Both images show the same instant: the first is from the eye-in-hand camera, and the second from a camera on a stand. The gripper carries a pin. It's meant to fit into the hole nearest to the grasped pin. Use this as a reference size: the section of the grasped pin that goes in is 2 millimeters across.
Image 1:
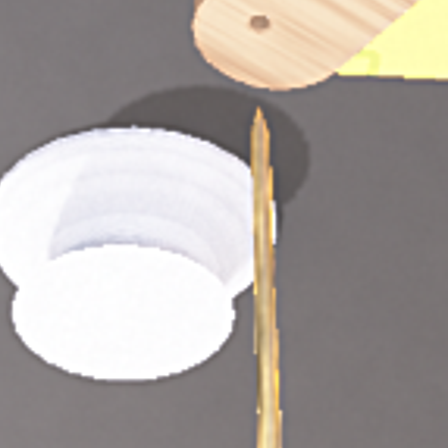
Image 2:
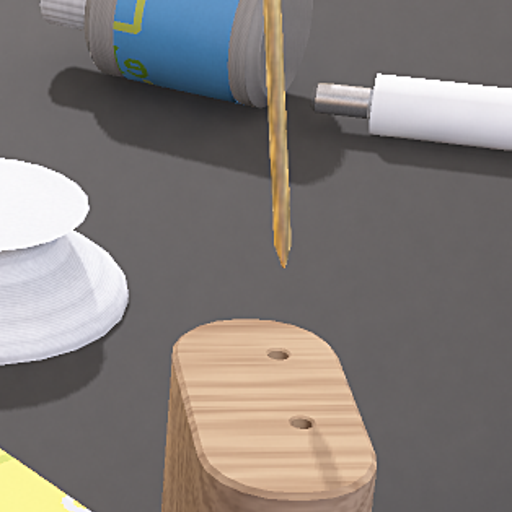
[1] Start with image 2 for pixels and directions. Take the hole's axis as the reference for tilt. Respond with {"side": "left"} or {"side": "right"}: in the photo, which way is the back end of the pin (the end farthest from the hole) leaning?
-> {"side": "left"}
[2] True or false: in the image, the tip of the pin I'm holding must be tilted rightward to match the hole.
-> False
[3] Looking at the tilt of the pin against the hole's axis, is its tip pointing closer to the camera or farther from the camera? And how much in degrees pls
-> Closer, 3.0°
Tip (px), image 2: (283, 267)
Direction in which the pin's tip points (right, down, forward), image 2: [0.11, 0.89, 0.44]
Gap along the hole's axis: 11.7 mm
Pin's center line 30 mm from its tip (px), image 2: (273, 28)
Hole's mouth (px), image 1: (259, 24)
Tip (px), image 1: (258, 109)
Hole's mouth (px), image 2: (278, 353)
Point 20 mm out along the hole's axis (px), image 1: (257, 172)
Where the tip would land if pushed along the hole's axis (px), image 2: (275, 352)
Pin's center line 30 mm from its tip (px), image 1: (268, 407)
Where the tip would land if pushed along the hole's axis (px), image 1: (259, 27)
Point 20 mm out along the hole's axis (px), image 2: (292, 206)
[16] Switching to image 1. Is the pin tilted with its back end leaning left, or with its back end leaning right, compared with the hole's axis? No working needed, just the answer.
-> Right
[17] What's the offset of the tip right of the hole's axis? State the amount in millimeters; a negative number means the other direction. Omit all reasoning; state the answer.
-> 0.0
